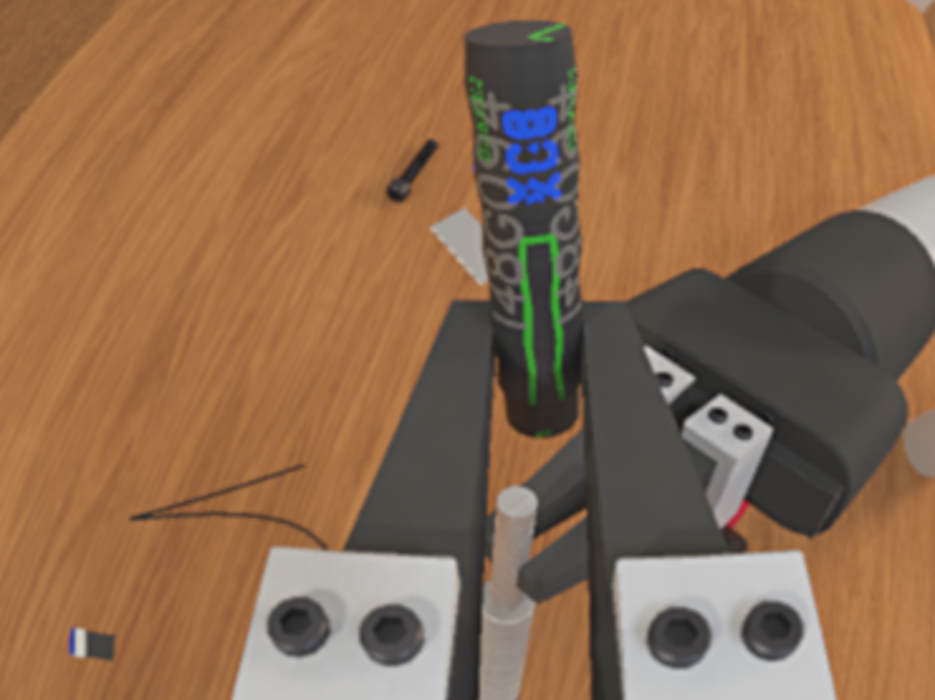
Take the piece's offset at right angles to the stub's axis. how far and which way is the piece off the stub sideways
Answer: 2.7 mm right
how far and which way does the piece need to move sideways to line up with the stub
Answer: 2.7 mm left
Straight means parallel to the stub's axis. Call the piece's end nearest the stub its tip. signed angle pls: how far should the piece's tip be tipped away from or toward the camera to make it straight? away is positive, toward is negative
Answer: -2.0°
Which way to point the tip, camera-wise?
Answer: Toward the camera.
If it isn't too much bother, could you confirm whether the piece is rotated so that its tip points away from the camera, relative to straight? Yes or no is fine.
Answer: Yes
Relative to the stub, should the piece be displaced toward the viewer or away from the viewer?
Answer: Away from the viewer
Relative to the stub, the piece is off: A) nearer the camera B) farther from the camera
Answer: A
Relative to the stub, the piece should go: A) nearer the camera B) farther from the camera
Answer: B
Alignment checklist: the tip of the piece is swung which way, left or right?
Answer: right
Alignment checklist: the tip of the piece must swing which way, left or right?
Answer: left
